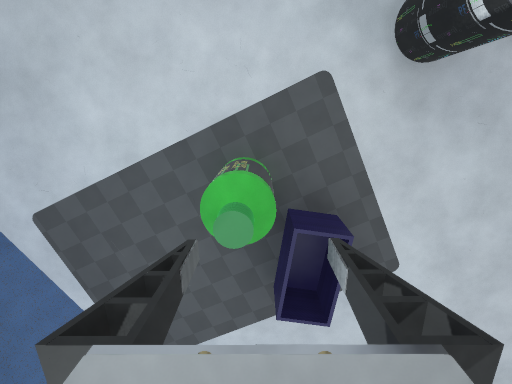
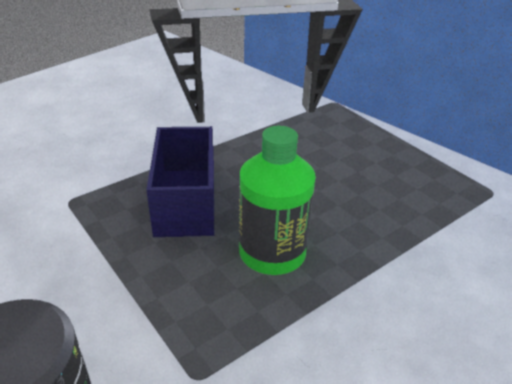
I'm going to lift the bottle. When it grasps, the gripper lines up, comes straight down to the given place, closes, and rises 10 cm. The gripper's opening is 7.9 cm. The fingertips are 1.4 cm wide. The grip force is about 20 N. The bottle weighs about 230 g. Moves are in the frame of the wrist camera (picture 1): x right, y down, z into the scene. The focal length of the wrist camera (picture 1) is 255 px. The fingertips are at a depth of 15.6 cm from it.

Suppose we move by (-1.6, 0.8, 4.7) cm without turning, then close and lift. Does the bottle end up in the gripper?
No.

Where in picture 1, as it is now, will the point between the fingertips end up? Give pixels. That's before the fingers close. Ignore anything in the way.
(240, 245)
